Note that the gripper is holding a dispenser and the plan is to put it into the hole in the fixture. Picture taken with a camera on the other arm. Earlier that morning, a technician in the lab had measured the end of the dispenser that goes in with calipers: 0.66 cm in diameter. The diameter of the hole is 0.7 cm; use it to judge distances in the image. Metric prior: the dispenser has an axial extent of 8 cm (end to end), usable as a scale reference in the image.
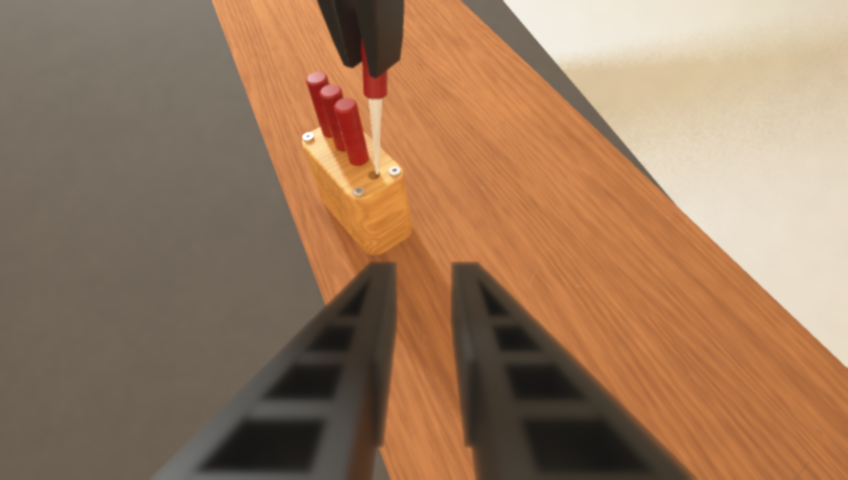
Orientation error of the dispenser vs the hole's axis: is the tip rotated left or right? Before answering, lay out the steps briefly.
Tip at [377, 173]
50 mm back along its center line: [375, 81]
If it were straight, that would be at [359, 94]
The difference has a component of 18.4 px right
At about 2.17 px/mm, that's 18.4 / 2.17 = 8.5 mm
Its top leans asin(8.5 / 50) = 10° that way, so its tip points left
Answer: Left
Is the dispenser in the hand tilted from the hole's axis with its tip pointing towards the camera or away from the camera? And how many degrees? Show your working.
If it were straight, the dispenser would be seen about 47° from end-on
It's seen about 59° from end-on
Its top leans 59 - 47 = 12° away from the camera, so its tip points towards the camera
Answer: 12° towards
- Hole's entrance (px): [374, 175]
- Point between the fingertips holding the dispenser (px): [372, 64]
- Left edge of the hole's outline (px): [367, 176]
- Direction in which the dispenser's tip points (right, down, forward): [-0.03, 0.79, 0.61]
